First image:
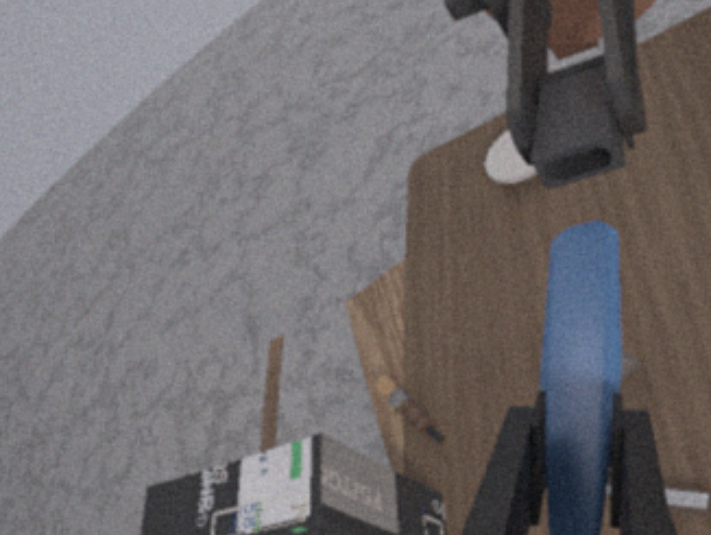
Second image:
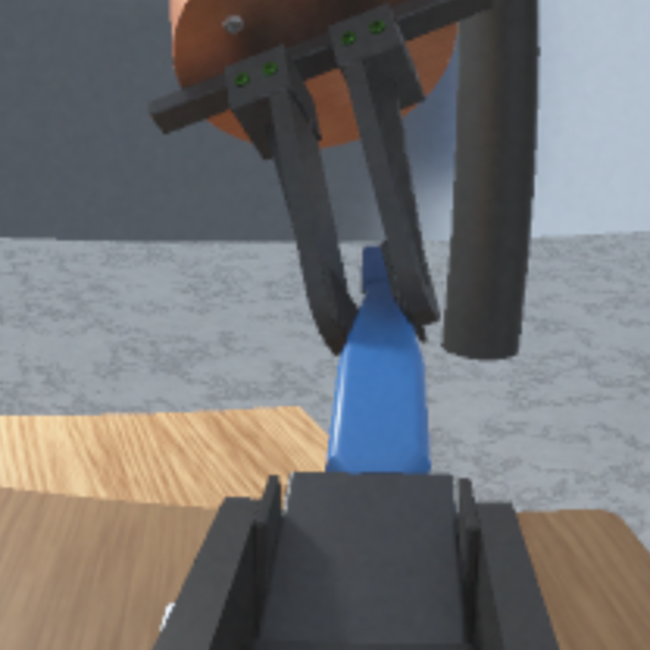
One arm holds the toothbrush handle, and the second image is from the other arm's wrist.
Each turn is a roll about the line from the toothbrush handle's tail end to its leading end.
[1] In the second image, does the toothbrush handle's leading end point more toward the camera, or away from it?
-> toward
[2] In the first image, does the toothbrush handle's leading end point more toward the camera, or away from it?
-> away
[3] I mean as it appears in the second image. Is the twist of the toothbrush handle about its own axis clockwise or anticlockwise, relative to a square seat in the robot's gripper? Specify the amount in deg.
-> clockwise, 20°
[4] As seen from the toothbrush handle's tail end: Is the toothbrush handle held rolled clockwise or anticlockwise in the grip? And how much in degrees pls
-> anticlockwise, 20°
